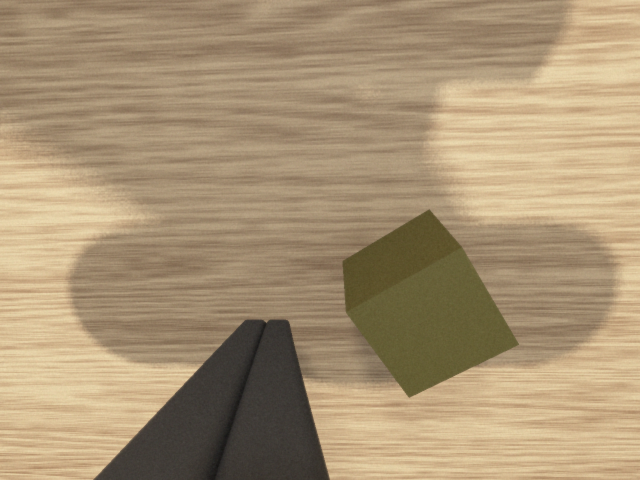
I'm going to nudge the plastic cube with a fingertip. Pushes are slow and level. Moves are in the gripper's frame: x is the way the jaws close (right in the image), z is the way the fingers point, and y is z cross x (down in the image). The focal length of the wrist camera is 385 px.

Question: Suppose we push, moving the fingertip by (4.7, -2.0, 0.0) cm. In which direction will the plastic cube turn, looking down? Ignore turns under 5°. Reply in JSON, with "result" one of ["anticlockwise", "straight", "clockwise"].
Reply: {"result": "clockwise"}
